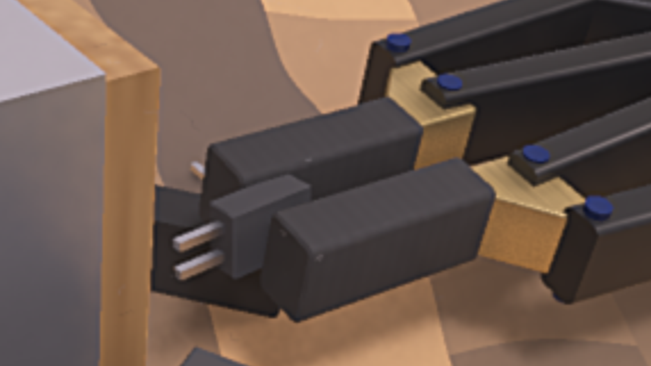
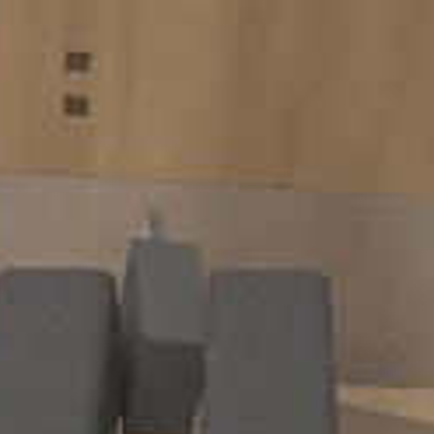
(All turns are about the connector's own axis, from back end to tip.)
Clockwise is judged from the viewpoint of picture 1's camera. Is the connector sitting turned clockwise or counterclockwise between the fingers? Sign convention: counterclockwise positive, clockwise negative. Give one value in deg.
12
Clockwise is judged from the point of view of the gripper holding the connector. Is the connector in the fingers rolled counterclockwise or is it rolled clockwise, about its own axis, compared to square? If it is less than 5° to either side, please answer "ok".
Clockwise
